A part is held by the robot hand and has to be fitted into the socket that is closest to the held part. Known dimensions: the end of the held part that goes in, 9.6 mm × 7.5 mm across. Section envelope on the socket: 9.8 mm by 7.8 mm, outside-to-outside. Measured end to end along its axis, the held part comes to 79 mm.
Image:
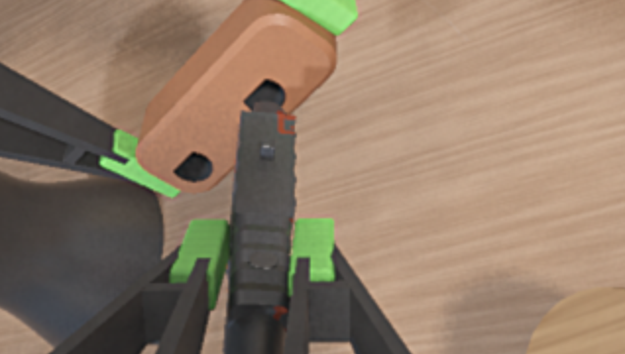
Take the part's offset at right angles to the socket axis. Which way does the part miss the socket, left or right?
right
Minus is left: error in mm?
0.7 mm
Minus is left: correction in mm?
-0.7 mm
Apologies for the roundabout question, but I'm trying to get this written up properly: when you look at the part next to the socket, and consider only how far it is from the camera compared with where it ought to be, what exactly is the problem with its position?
It's too far from the camera
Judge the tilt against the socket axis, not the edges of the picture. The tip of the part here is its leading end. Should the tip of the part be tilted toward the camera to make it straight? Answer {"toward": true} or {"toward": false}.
{"toward": true}
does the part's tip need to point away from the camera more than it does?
no
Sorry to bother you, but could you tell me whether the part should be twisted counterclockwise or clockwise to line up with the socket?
Clockwise
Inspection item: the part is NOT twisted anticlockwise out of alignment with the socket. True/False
False
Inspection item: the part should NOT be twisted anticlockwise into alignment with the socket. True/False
True
